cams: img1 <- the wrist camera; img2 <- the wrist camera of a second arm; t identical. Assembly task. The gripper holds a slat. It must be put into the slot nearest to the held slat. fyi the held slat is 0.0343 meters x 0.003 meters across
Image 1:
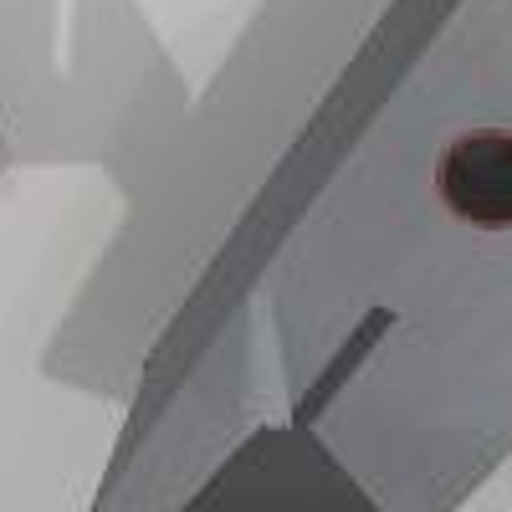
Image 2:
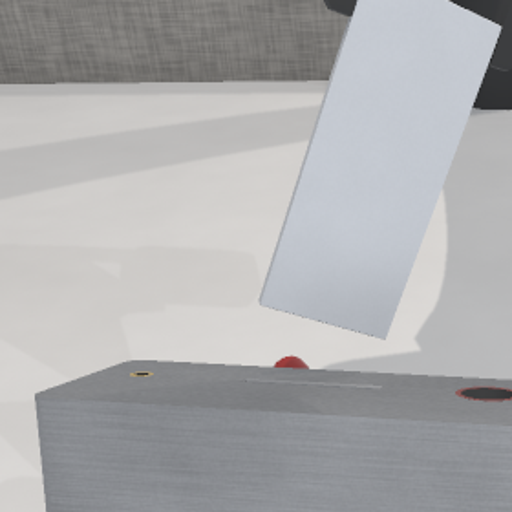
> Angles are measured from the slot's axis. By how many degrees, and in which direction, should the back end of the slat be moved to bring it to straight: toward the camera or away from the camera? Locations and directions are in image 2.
8°, away from the camera
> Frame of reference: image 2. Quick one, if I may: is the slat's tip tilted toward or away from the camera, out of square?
Away
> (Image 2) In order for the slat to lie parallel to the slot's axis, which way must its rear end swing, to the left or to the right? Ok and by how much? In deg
Left, 19°
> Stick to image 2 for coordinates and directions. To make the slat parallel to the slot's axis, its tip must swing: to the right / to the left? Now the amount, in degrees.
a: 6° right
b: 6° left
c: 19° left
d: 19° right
d
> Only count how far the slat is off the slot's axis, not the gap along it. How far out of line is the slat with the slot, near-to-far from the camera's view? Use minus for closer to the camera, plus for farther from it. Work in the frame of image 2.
+9.5 mm
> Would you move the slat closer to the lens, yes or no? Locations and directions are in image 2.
Yes
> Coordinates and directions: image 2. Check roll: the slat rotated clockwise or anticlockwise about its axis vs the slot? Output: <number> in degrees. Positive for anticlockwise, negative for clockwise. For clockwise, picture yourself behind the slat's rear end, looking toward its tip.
30
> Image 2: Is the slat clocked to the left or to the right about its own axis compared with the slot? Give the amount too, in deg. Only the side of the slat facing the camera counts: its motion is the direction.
Right, 30°
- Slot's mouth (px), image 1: [325, 387]
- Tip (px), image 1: [256, 406]
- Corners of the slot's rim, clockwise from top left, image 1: [376, 306], [395, 318], [279, 463], [261, 452]
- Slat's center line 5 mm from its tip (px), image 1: [258, 418]
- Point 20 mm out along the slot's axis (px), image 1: [307, 465]
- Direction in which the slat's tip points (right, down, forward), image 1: [-0.07, -0.46, 0.89]
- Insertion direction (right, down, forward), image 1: [0.14, -0.69, 0.71]
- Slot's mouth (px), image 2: [310, 383]
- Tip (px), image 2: [323, 321]
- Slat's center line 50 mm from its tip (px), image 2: [389, 130]
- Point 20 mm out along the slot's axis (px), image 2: [308, 303]
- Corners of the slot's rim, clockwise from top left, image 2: [241, 381], [246, 378], [379, 386], [376, 389]
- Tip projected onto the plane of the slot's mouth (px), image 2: [324, 376]
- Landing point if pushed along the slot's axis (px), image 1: [272, 353]
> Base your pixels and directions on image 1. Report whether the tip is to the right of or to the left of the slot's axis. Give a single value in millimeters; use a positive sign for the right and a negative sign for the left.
-9.3
